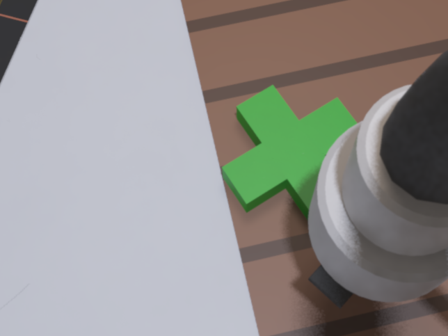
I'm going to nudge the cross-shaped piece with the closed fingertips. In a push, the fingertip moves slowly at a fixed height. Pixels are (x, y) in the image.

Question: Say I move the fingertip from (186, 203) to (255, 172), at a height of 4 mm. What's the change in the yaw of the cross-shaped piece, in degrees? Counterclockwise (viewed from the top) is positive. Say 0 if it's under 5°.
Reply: 0
